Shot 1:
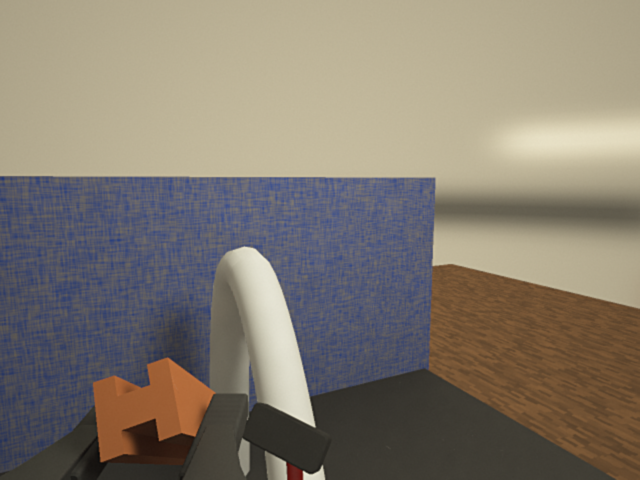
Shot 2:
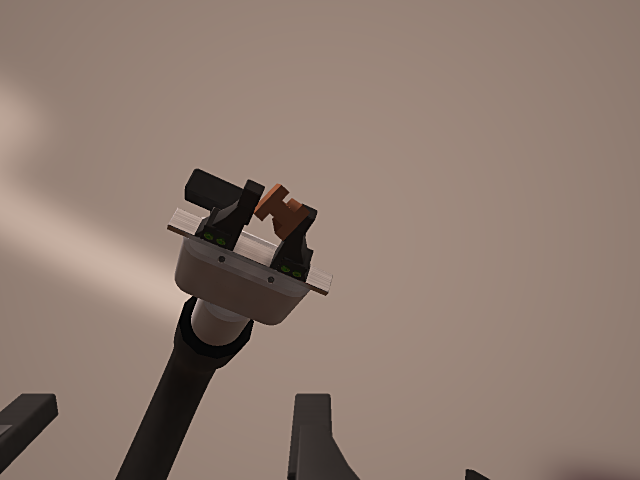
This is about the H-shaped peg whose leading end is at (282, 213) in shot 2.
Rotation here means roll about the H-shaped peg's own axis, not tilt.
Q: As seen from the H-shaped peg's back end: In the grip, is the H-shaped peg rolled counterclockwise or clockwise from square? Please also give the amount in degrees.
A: counterclockwise, 19 degrees
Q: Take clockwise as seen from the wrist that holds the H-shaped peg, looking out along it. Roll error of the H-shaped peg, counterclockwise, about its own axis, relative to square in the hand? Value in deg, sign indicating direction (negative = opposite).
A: 19
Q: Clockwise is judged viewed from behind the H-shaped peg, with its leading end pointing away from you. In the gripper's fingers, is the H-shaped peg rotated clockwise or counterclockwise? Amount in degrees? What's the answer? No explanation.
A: counterclockwise, 19 degrees
